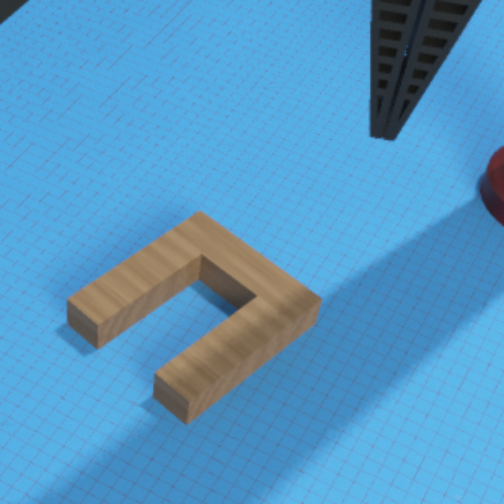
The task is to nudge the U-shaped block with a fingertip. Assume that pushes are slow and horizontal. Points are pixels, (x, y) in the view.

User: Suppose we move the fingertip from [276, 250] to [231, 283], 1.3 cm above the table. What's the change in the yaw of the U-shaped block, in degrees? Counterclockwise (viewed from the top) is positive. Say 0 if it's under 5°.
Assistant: 0
